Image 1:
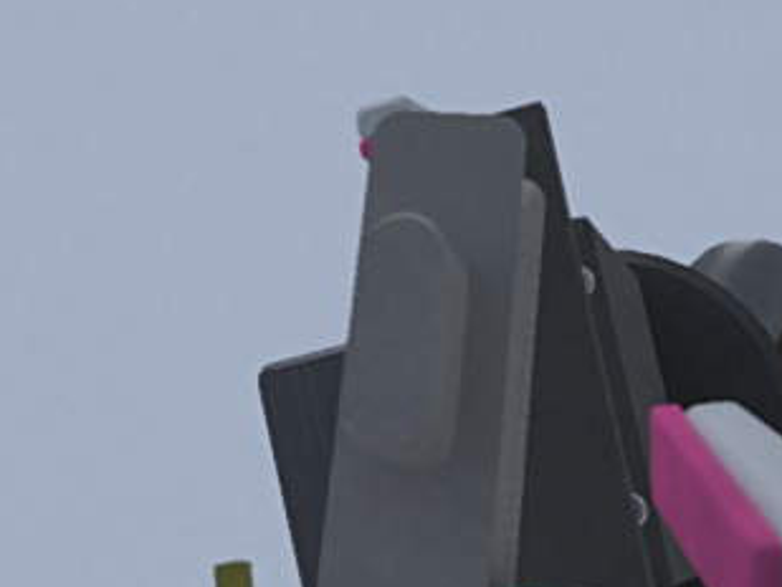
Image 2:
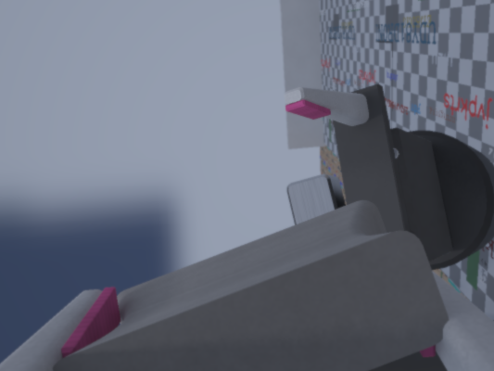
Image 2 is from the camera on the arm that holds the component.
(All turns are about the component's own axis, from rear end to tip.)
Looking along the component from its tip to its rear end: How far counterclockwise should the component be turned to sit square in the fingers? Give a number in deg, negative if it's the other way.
16
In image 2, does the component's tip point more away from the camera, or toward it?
Away
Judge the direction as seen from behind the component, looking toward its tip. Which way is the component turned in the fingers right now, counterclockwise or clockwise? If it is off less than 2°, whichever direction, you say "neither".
Counterclockwise
